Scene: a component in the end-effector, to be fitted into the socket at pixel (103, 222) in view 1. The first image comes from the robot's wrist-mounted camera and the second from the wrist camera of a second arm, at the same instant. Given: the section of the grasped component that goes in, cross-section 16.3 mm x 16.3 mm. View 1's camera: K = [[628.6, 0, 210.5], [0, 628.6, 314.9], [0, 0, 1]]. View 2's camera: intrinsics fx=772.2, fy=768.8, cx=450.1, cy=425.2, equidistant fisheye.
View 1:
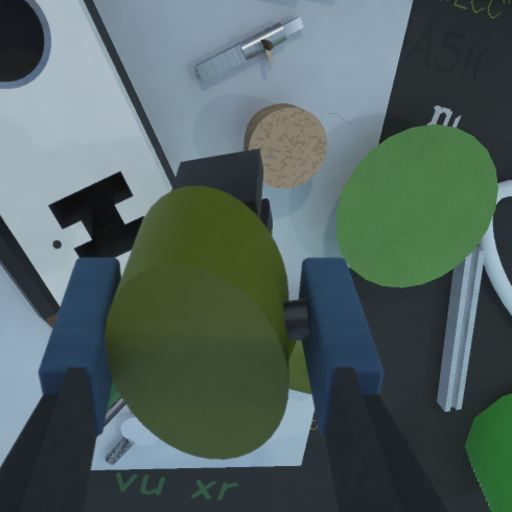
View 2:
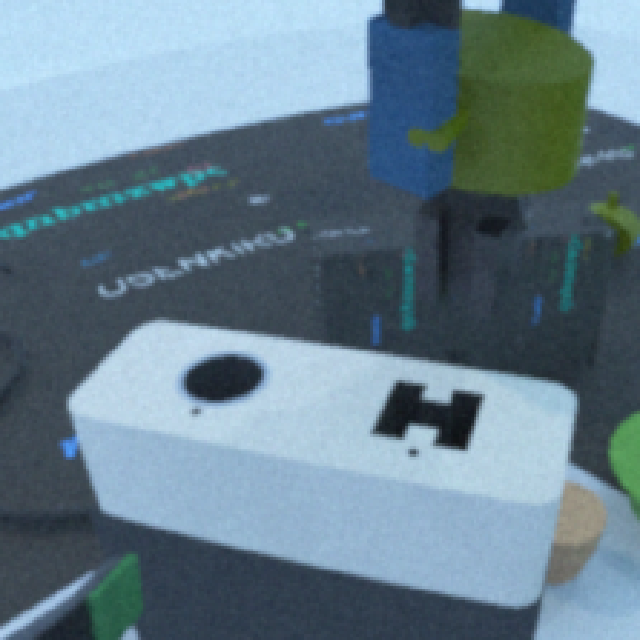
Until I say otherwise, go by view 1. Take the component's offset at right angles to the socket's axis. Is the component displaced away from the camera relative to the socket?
No

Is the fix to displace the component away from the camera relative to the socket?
Yes

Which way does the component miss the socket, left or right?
right

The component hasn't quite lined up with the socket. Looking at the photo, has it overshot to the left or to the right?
It has overshot to the right.

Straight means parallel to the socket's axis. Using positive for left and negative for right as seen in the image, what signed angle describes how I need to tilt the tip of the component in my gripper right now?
16°

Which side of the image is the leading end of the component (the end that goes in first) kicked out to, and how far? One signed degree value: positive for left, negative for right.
-16°

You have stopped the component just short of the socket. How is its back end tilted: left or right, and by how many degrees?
Left, 16°

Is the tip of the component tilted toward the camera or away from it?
toward

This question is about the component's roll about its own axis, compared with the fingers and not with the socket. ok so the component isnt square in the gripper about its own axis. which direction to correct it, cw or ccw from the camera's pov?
cw

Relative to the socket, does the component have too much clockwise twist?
Yes.

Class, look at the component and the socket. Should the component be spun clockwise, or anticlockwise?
anticlockwise
